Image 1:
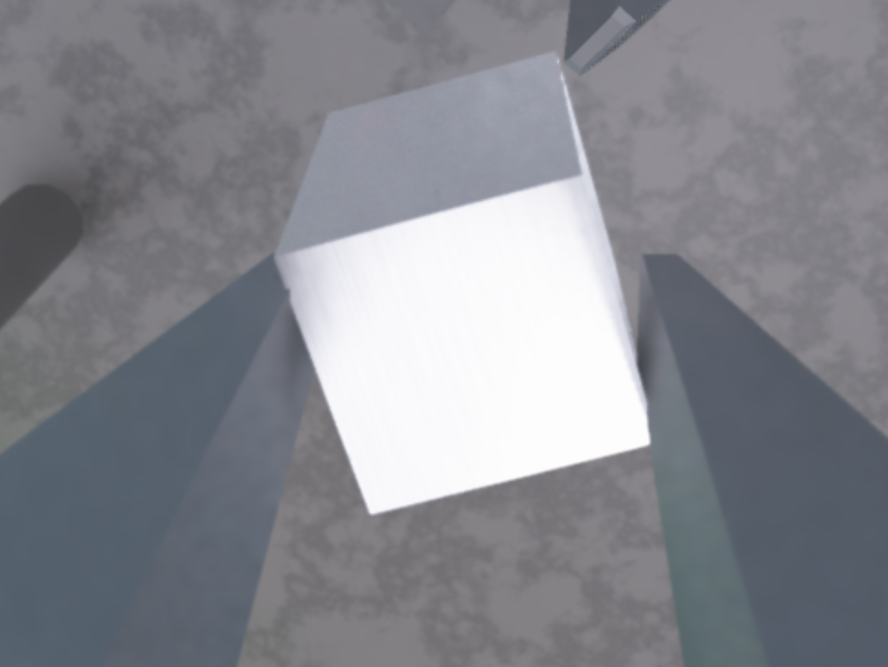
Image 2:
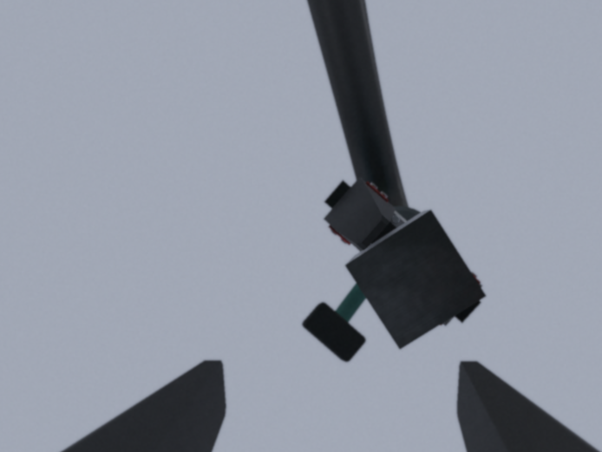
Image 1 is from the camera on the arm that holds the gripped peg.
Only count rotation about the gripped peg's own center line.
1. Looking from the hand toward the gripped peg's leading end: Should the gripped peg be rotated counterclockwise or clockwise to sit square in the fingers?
Clockwise
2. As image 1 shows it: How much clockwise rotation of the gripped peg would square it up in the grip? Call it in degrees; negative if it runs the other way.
16
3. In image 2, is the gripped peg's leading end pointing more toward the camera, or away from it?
Toward
